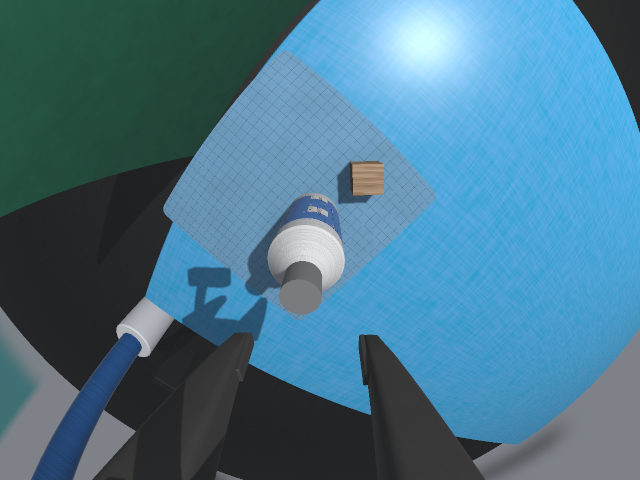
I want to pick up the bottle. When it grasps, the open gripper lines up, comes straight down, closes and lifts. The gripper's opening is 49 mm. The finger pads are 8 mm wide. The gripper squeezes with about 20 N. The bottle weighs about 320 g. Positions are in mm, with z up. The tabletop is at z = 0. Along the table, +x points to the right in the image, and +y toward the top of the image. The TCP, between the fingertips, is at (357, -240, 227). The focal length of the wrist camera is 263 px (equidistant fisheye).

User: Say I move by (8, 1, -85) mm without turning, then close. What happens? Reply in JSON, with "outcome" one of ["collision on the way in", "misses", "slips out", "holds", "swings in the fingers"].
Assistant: {"outcome": "collision on the way in"}

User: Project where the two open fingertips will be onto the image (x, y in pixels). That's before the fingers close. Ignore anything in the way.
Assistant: (291, 257) and (358, 257)

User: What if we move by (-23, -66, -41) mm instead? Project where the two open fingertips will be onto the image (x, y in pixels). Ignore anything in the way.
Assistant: (249, 362) and (314, 365)

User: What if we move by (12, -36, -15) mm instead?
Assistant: (287, 365) and (371, 365)
